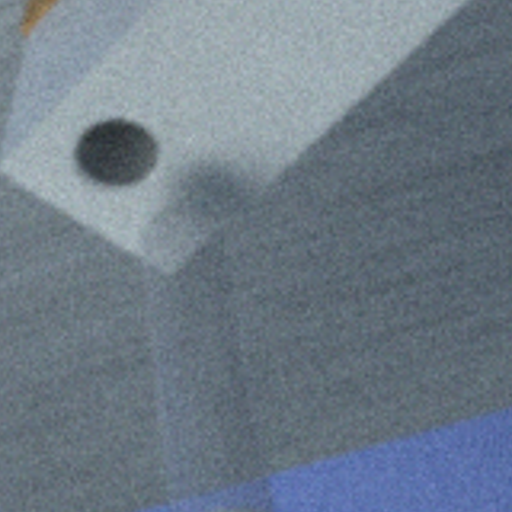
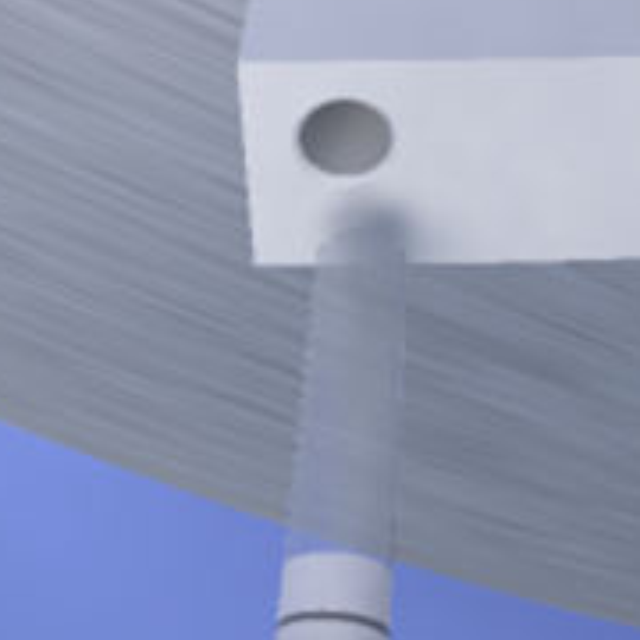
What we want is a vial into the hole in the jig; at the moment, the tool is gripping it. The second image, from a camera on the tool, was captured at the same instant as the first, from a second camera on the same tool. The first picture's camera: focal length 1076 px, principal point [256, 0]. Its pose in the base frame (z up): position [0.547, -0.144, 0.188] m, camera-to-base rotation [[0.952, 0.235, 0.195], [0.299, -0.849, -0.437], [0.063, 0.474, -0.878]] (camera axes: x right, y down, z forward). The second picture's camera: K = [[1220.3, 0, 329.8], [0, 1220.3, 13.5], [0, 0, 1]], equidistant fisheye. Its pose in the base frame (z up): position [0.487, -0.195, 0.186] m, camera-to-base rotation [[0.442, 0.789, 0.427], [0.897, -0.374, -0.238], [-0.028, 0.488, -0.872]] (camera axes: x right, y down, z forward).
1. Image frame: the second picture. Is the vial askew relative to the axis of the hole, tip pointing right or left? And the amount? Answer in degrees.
3° right
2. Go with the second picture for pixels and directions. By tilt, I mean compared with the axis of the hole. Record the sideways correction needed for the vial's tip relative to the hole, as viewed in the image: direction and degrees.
Left, 3°
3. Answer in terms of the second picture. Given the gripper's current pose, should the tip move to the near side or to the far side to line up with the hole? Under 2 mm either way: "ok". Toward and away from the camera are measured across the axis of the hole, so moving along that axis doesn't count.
Near side
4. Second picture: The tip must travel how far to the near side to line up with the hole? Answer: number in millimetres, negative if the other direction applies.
9.8
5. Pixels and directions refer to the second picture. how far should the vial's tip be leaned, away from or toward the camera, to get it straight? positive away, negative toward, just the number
+11°
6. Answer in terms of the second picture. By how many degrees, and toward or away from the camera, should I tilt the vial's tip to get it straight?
11 degrees, away from the camera.
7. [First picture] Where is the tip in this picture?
[180, 228]
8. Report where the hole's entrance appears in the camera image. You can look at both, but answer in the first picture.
[118, 157]
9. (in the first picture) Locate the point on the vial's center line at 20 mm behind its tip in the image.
[199, 356]
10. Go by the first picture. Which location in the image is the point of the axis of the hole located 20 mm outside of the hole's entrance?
[109, 254]
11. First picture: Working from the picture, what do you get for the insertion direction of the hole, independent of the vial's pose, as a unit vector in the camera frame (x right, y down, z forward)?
[-0.06, -0.47, 0.88]
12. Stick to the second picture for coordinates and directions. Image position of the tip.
[361, 255]
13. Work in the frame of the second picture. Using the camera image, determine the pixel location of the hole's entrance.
[345, 143]
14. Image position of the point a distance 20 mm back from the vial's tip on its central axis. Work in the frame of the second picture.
[351, 395]
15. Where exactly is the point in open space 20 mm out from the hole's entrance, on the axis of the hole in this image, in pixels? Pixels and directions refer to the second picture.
[342, 248]
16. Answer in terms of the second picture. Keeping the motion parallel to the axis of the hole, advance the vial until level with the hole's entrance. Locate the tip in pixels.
[362, 206]
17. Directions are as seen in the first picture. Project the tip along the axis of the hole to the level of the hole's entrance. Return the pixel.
[180, 184]
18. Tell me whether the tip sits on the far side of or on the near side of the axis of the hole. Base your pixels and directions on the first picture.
Far side
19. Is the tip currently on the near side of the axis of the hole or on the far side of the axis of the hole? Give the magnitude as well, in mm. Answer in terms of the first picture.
4.5 mm to the far side
